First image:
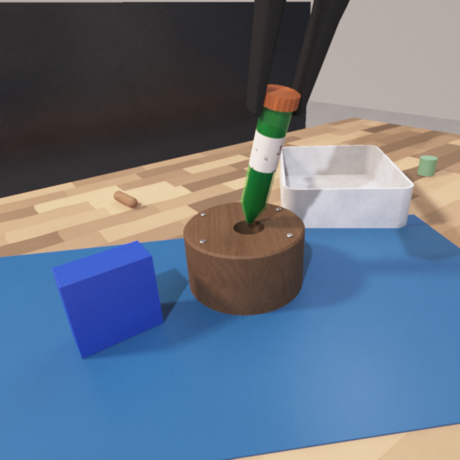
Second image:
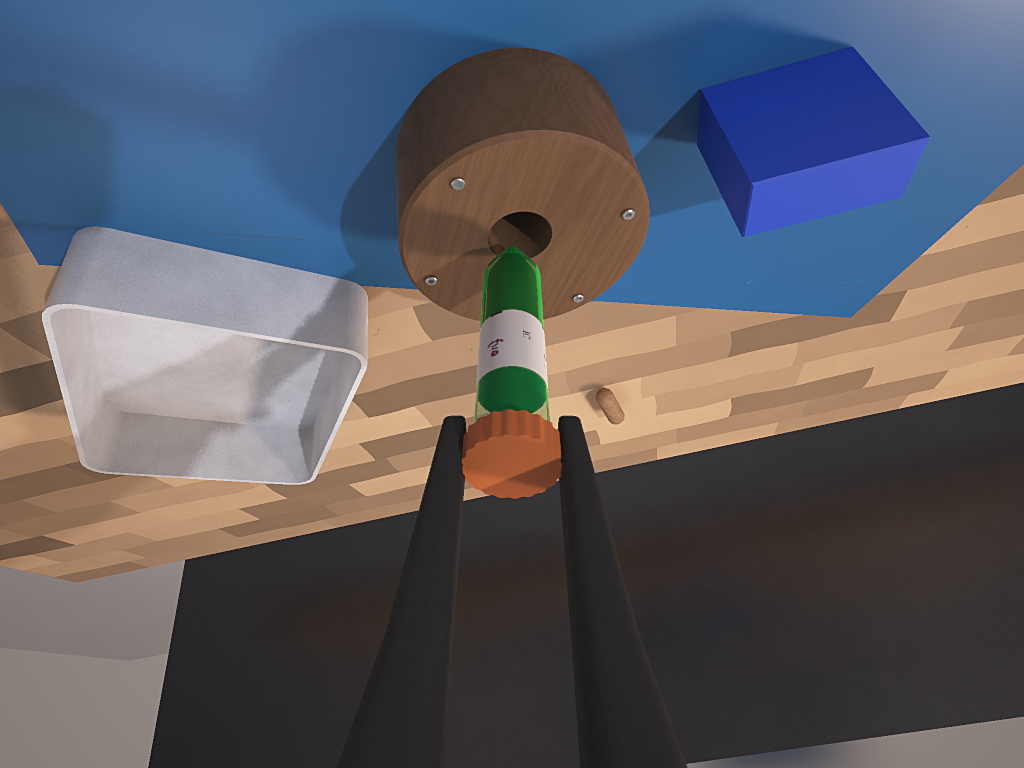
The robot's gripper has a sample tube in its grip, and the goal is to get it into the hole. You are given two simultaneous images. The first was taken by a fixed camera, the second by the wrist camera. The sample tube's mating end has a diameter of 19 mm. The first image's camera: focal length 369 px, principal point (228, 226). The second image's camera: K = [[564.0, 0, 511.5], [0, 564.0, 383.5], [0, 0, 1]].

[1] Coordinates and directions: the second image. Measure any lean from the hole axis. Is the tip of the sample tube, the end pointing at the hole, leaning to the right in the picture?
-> Yes
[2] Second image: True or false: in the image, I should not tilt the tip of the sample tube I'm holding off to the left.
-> False
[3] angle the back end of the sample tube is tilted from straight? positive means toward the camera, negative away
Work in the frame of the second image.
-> +16°
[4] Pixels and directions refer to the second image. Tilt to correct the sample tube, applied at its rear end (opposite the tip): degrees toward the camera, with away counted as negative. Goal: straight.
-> -16°
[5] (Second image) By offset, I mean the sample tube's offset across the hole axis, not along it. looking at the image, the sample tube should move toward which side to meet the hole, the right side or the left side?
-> the right side
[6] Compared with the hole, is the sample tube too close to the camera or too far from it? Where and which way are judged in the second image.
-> Too far
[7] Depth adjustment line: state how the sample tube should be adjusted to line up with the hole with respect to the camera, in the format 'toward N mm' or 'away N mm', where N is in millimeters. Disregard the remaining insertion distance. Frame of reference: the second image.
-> toward 5.3 mm
